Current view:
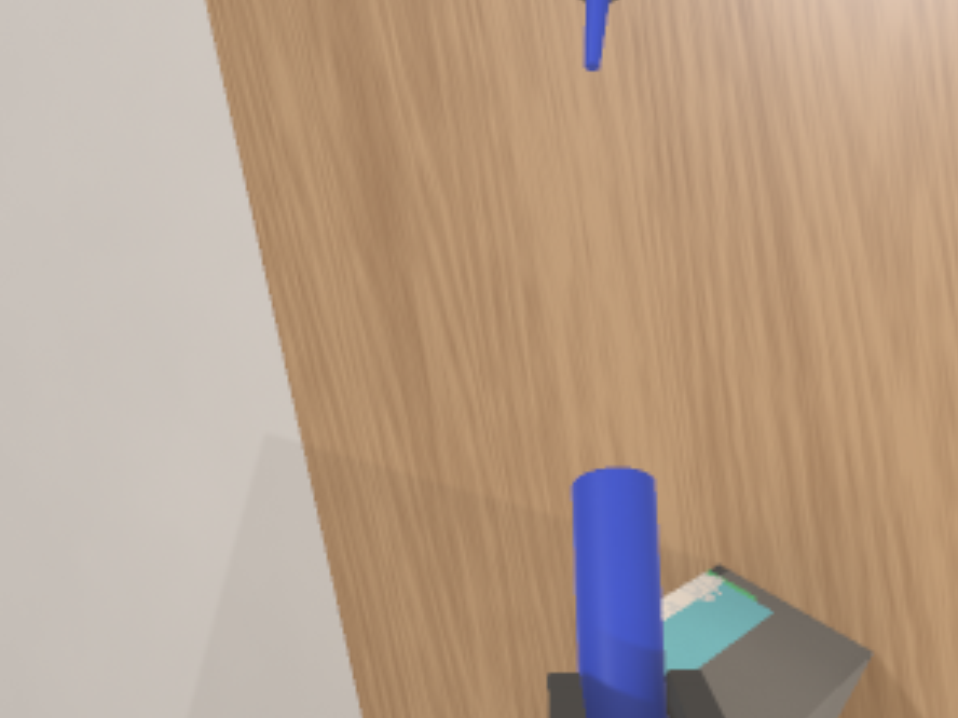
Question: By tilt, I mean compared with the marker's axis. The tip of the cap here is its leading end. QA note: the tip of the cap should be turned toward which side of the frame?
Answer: Right
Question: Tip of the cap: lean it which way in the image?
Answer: Right
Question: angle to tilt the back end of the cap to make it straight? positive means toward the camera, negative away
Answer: -11°
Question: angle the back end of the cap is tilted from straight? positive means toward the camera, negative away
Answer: +11°
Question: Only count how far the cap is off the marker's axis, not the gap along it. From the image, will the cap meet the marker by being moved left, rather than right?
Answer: Yes
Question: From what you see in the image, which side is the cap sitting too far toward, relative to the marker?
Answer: The right
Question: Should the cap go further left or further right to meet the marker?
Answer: left
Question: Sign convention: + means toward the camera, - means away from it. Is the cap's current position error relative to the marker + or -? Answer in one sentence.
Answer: The error is +.
